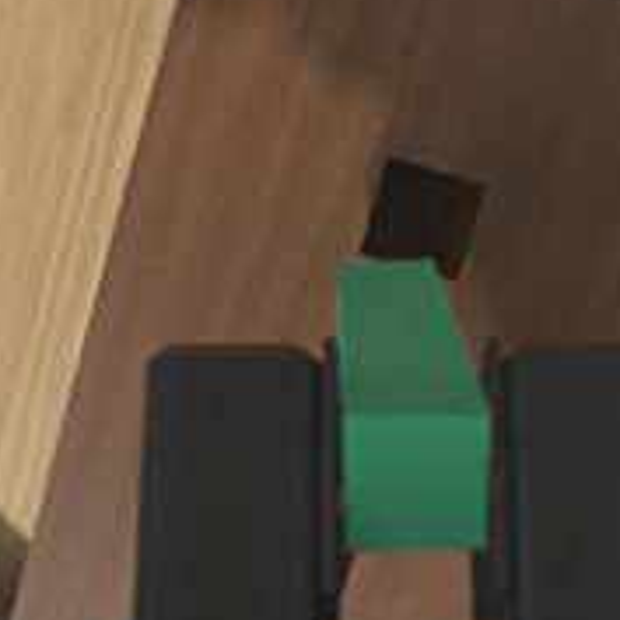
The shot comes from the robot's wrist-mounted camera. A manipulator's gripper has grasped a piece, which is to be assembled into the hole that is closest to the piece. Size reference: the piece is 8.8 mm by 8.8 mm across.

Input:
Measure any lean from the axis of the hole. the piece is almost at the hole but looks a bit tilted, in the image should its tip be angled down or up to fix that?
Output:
its tip should be angled up.
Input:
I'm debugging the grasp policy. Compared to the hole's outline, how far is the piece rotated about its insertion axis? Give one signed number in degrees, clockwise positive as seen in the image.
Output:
-16.2°
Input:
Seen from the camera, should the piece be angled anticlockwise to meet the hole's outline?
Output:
No
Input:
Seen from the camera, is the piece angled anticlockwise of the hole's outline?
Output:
Yes
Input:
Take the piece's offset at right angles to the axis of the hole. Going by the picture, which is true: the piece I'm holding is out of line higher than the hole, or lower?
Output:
lower
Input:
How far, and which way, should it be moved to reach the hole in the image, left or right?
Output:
4 mm right
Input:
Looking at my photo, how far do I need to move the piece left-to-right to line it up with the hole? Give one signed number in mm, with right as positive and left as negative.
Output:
+4 mm
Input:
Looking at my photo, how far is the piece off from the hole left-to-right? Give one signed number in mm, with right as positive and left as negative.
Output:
-4 mm
